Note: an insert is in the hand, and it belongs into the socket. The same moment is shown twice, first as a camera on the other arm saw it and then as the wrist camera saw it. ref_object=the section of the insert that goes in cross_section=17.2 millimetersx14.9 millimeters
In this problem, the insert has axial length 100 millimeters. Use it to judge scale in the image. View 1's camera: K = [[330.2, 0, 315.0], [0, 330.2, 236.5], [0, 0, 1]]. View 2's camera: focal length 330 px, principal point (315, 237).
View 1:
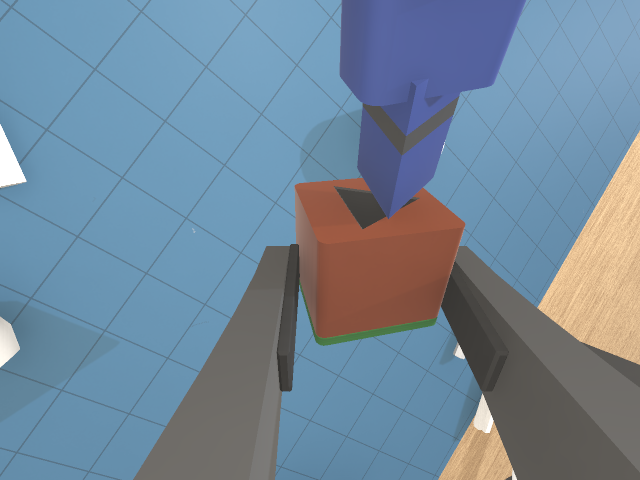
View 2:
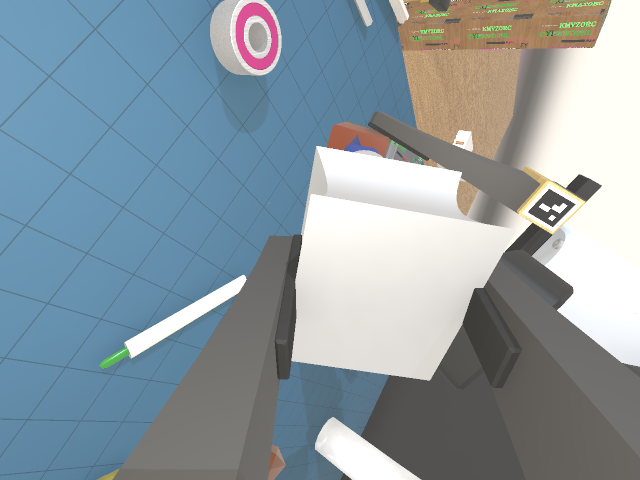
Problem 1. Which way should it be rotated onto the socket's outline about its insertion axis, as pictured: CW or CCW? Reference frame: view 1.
CW

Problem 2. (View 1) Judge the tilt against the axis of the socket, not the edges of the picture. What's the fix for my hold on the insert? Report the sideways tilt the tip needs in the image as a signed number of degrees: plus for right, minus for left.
2°

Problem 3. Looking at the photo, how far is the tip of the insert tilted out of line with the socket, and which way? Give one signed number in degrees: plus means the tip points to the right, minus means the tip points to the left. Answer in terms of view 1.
-2°

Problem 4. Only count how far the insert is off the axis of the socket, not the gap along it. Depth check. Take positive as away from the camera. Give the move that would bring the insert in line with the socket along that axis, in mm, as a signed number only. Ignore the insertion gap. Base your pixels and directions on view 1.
-2.1

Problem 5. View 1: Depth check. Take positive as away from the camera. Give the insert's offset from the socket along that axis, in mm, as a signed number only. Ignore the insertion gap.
+2.1

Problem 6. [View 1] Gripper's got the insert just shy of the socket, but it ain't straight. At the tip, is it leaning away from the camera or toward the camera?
Away

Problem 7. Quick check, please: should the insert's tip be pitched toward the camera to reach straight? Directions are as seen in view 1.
Yes

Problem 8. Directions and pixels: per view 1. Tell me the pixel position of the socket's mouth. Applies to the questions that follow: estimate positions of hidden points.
(371, 202)

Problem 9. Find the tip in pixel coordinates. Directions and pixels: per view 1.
(392, 188)

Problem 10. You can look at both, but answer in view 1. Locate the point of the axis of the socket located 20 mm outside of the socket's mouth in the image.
(382, 107)

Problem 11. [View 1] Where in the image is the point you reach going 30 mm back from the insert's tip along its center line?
(422, 37)

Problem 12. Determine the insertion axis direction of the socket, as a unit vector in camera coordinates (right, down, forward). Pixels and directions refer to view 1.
[-0.01, 0.84, 0.55]

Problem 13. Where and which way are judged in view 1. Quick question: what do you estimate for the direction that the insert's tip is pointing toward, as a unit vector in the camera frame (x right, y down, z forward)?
[0.02, 0.65, 0.76]

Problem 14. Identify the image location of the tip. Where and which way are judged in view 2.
(352, 155)

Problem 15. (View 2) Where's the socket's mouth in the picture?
(351, 163)

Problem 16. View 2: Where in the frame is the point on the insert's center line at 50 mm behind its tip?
(361, 201)

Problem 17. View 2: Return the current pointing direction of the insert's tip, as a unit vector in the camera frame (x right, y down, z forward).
[0.04, -0.52, 0.85]

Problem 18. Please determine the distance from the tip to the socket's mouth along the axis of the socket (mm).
2.8 mm

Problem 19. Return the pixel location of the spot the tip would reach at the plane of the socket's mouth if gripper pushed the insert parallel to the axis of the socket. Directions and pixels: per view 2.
(353, 154)

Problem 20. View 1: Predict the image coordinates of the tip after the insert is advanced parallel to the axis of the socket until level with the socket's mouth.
(390, 200)

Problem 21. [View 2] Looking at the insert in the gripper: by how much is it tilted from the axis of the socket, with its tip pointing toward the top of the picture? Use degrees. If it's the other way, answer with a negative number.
9
